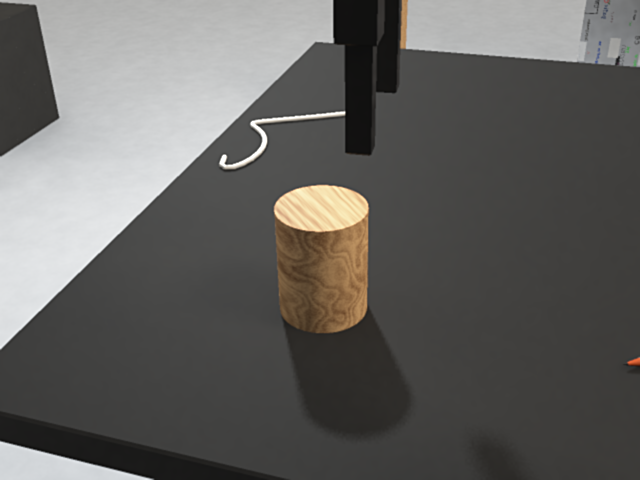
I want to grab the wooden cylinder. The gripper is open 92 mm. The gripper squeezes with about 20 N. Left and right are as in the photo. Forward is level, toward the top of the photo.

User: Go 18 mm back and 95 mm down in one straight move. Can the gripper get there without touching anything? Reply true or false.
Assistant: true
